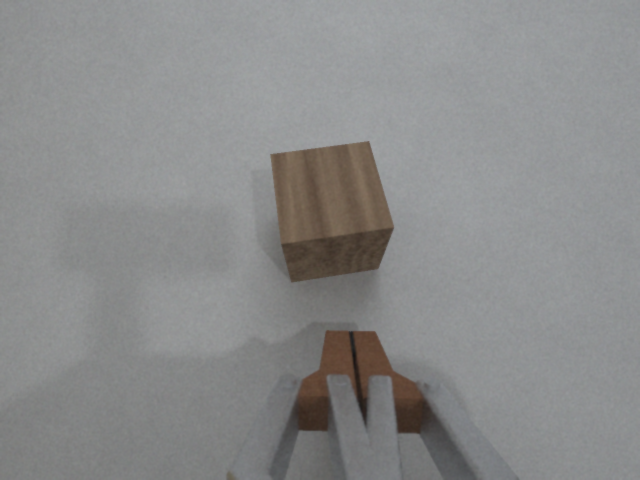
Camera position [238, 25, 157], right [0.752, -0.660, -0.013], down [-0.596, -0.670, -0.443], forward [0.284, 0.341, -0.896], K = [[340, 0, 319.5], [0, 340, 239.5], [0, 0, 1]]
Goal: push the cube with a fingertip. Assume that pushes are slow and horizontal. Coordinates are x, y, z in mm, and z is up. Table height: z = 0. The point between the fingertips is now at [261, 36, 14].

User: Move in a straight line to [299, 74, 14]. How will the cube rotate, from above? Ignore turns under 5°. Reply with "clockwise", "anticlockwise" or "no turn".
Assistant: anticlockwise

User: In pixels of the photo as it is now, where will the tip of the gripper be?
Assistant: [353, 227]
